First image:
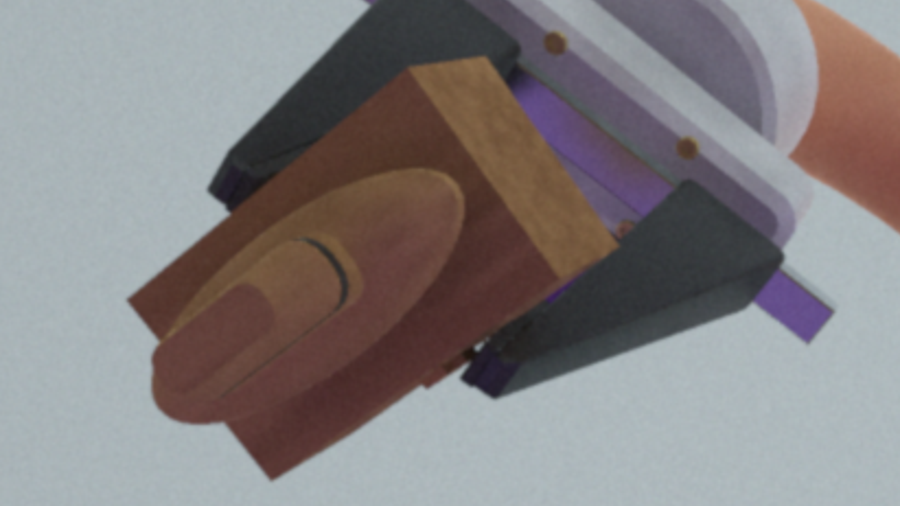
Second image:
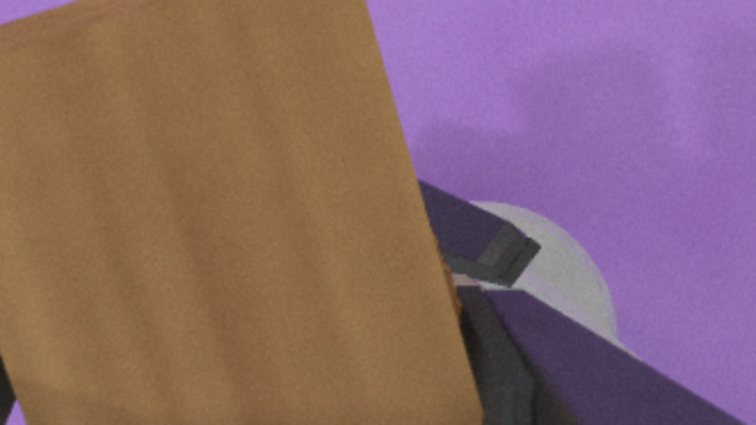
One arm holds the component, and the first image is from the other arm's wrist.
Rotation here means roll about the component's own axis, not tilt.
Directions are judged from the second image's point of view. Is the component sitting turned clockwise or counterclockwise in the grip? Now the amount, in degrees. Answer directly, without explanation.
Counterclockwise, 16.9°
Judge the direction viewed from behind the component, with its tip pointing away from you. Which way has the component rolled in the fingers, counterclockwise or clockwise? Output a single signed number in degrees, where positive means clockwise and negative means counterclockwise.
-16.9
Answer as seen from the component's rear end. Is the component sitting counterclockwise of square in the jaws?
Yes
